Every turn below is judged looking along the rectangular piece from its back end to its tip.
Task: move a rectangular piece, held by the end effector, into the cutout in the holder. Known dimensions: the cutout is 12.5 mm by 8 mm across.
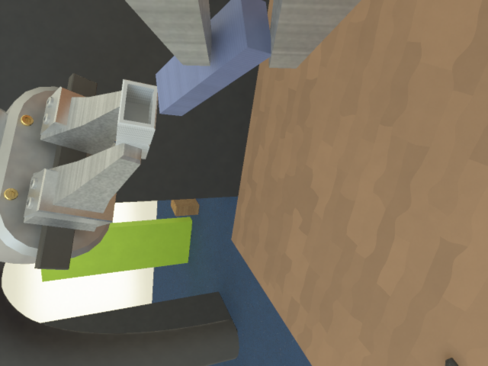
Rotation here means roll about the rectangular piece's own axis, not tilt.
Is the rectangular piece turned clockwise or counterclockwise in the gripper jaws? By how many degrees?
11° counterclockwise
